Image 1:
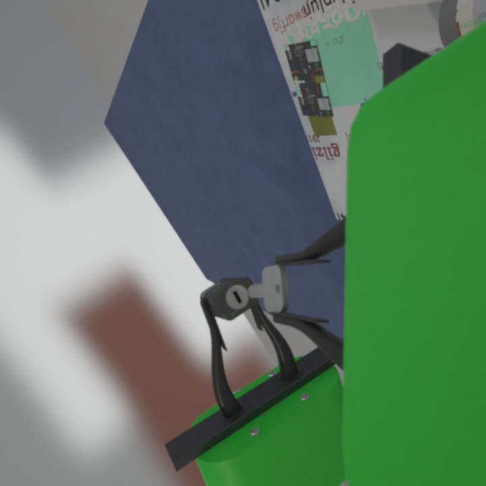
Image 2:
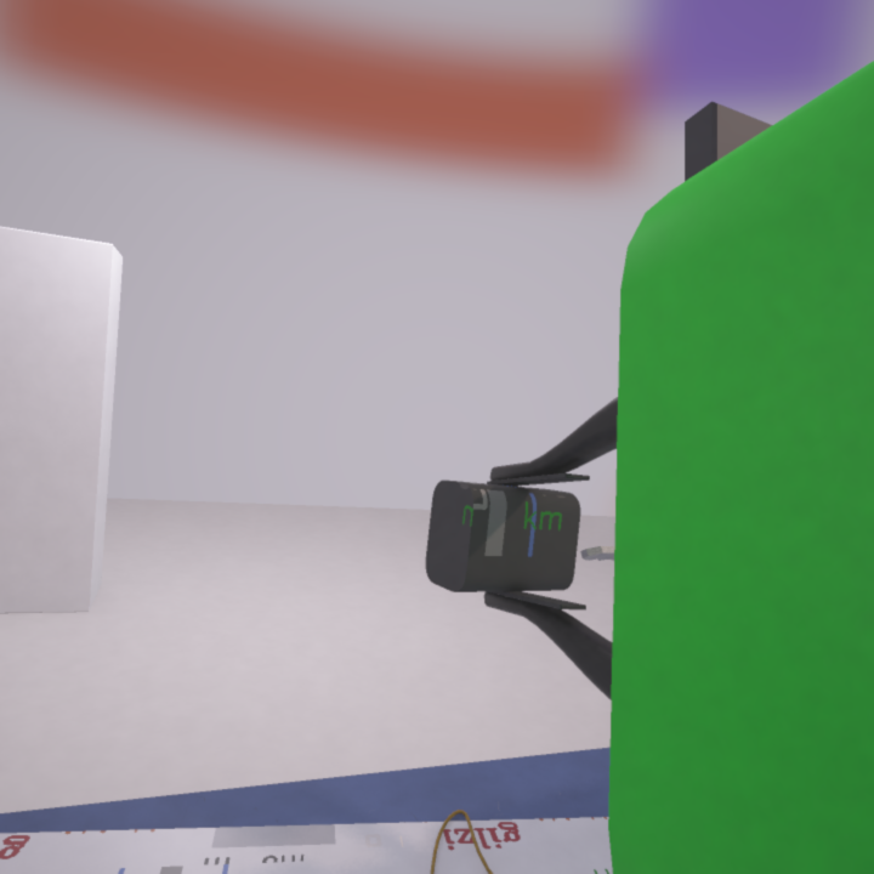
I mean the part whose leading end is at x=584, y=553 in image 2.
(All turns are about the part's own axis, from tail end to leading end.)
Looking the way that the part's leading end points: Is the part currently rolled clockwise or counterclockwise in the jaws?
counterclockwise

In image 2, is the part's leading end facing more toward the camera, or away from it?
toward
